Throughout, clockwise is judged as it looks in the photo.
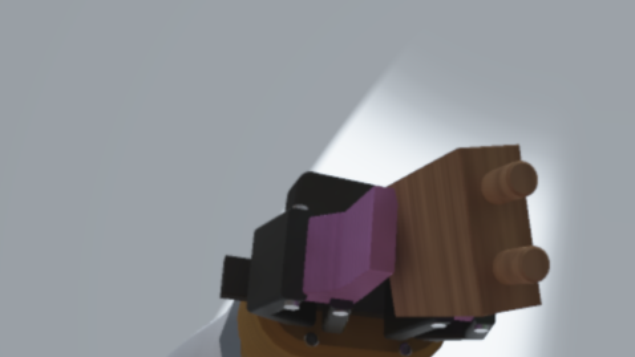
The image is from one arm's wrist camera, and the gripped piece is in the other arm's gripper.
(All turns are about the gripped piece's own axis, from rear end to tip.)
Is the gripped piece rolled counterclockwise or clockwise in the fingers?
counterclockwise
